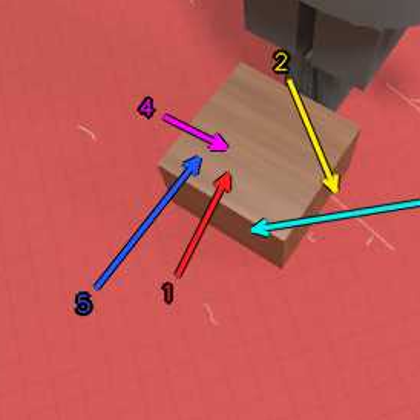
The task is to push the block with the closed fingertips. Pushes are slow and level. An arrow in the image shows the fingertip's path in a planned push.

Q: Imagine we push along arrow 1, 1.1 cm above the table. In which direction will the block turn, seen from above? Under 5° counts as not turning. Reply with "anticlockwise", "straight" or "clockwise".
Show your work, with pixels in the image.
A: The push goes from (177, 274) to (227, 175).
In the image, it goes mostly up.
The center of mass is at (261, 166). Projected to the push's height, it's at (261, 172).
The push's line passes left of the center of mass.
Pushing up, left of the center of mass, turns it clockwise.
Answer: clockwise
